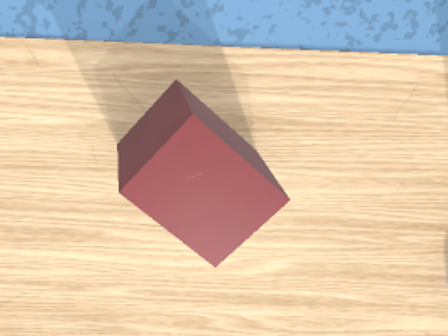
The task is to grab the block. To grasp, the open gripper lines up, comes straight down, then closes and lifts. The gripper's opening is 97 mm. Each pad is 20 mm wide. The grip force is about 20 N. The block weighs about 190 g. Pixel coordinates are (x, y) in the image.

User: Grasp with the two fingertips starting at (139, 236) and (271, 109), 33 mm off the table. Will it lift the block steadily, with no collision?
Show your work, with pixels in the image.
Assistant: Way in: clear.
The fingers overlap it by 34 mm from their tips.
Width at the pads: 49 mm
Once gripped, the pads press on it head-on.
Weight: about 190 g
Center of mass: (194, 169), 6 mm horizontally from the middle of where it's gripped
The pads can hold that.
Answer: Yes.
